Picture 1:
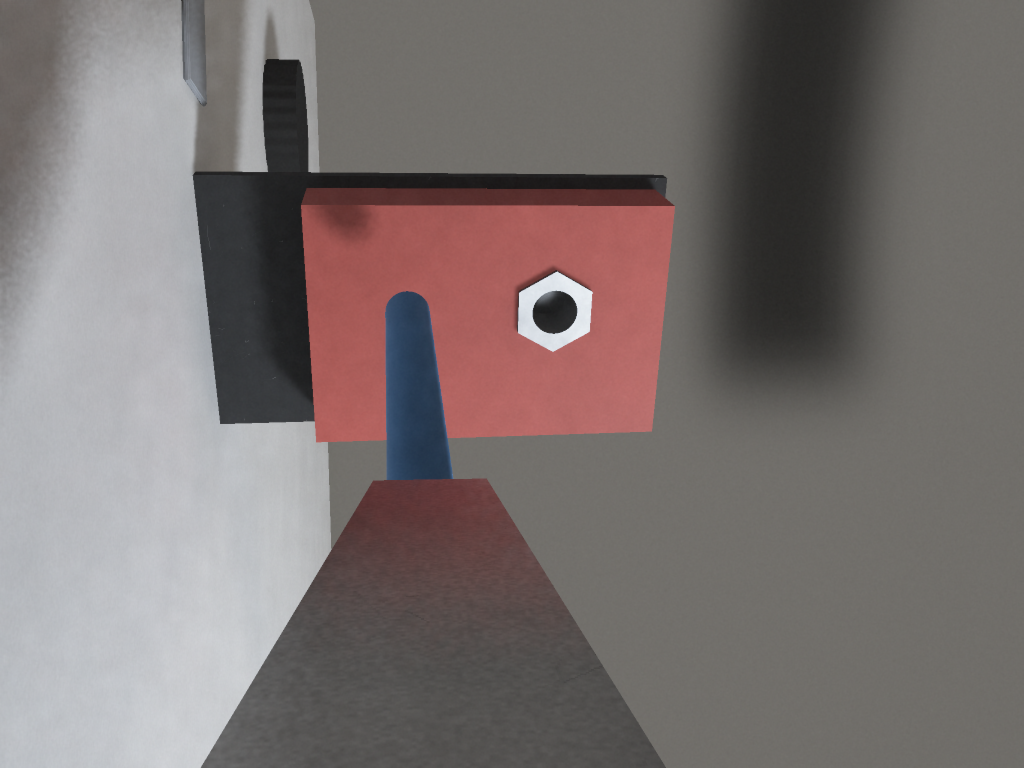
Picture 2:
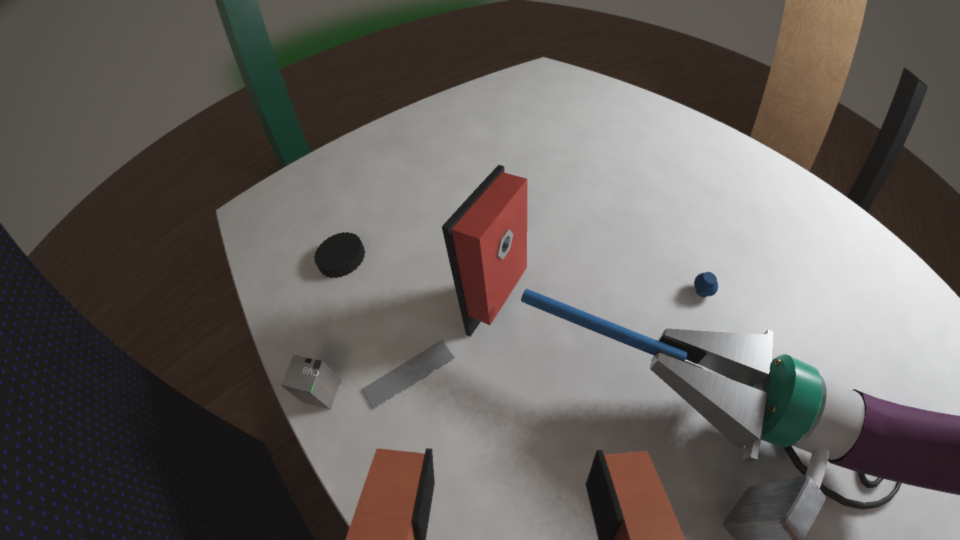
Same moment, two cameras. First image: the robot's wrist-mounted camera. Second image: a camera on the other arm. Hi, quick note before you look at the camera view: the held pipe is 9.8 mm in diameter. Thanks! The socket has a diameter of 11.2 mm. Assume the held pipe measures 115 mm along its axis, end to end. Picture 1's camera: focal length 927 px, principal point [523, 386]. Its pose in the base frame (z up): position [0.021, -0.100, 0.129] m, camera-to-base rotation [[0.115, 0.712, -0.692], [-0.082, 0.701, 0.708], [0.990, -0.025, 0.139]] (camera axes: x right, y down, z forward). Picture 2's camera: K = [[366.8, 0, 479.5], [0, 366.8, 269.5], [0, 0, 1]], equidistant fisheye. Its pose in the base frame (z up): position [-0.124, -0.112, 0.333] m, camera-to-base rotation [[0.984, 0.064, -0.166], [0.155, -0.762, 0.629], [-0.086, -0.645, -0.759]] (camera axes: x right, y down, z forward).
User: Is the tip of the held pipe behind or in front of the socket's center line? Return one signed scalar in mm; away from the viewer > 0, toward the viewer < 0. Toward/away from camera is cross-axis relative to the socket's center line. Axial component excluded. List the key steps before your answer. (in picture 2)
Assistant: Picture 2: tip at [524, 295], socket at [505, 244]
Picture 1: tip at [407, 312], socket at [554, 312]
Let g be the gap along the axis, d the offset away from picture 2's camera, and s the offset downward in picture 2
s ≈ 26.6 mm
In picture 2 it looks 23.1 mm out along the axis: 0.94 g + 0.34 d - 0.02 s = 23.1
In picture 1 it looks -29.1 mm across the axis (right is positive): -0.99 d - 0.16 s = -29.1
Solving: g = 16.1 mm, d = 25.1 mm
Answer: 25.1
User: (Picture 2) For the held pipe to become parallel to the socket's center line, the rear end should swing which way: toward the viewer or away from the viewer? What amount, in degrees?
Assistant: 0°
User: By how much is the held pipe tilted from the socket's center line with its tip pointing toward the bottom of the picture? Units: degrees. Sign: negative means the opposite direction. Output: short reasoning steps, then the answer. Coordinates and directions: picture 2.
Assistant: Tip at [524, 295]
50 mm back along its center line: [592, 322]
If it were straight, that would be at [593, 322]
The difference has a component of 0.5 px toward the bottom of the picture
At about 1.55 px/mm, that's 0.5 / 1.55 = 0.3 mm
Its rear end leans asin(0.3 / 50) = 0° that way
Answer: 0
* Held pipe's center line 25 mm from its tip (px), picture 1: [410, 354]
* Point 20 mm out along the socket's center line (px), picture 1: [569, 342]
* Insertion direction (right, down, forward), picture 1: [-0.14, -0.41, 0.90]
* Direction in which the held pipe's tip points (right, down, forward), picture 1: [-0.14, -0.40, 0.91]
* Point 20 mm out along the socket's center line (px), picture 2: [535, 254]
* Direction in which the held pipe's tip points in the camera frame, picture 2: [-0.86, -0.34, 0.39]
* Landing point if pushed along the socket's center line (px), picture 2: [503, 286]
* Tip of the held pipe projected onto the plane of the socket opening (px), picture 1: [405, 289]
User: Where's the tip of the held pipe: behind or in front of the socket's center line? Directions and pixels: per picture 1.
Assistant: In front
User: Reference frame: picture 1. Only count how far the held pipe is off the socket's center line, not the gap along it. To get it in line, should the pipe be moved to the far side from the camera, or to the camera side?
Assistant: To the far side from the camera, 16.3 mm.
